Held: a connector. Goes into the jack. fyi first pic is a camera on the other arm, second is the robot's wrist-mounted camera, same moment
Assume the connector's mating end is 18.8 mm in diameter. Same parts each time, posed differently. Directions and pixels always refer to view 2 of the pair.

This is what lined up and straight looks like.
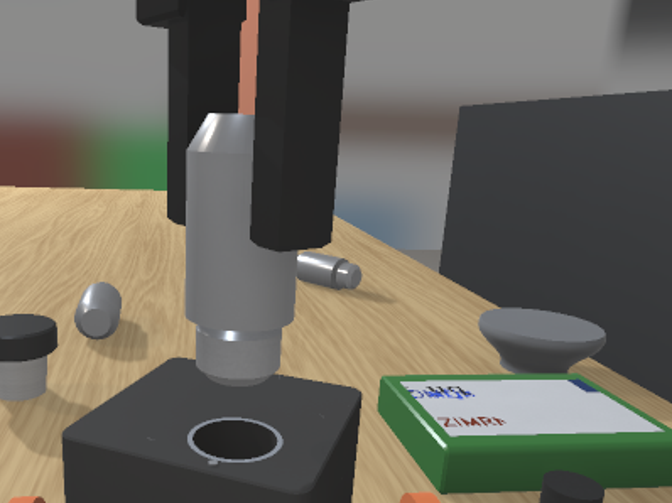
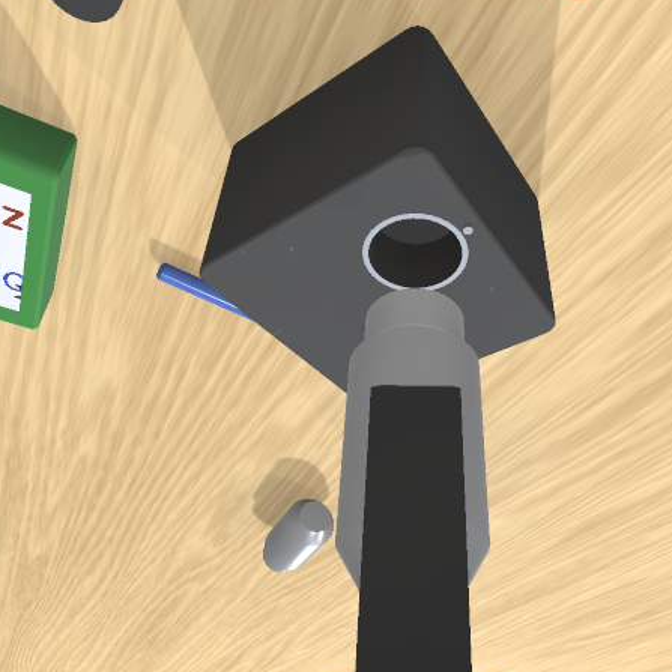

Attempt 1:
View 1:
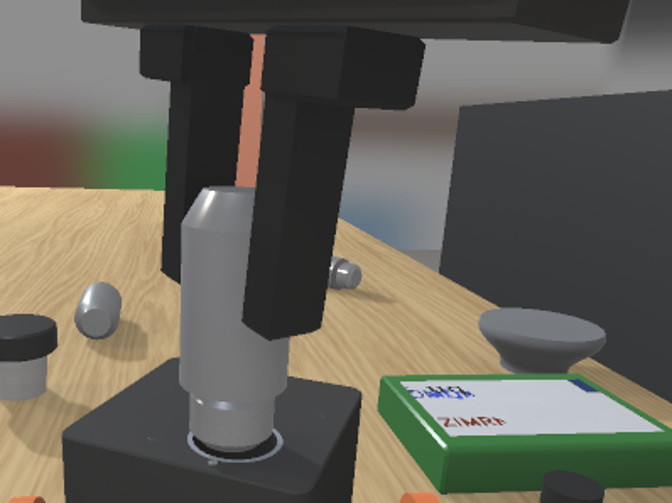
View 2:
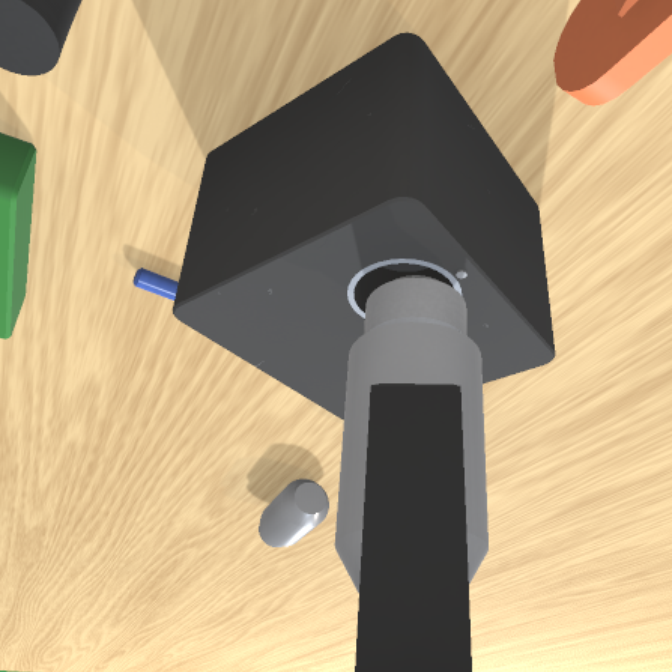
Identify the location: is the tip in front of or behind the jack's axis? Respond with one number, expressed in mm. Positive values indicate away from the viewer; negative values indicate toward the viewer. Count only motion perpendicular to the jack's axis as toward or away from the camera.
-1
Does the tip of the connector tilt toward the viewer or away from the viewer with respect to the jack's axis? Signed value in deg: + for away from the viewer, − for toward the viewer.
-0.1
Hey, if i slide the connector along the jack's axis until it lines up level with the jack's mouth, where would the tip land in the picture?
(416, 291)

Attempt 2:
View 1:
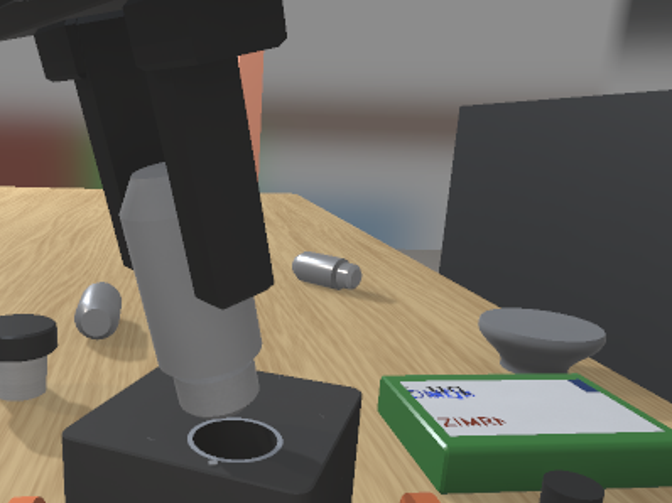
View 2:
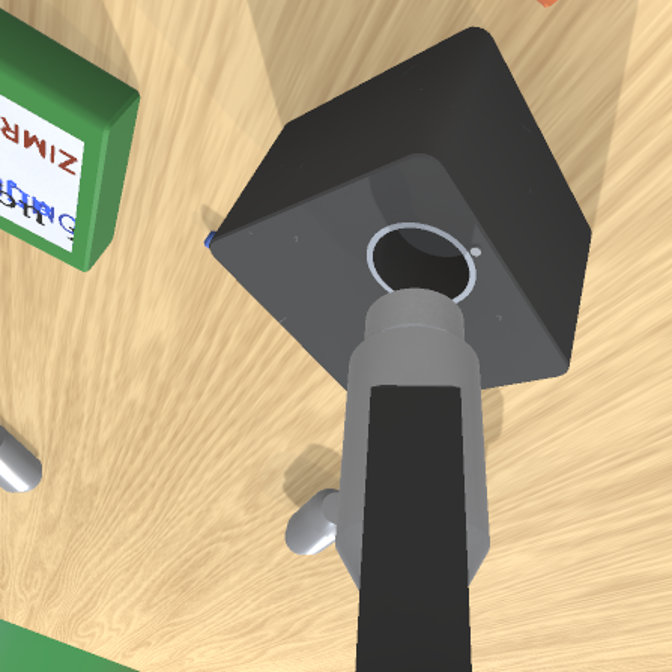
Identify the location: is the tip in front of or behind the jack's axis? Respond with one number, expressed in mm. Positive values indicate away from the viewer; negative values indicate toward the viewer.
5
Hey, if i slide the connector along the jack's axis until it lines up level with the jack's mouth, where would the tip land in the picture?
(424, 285)
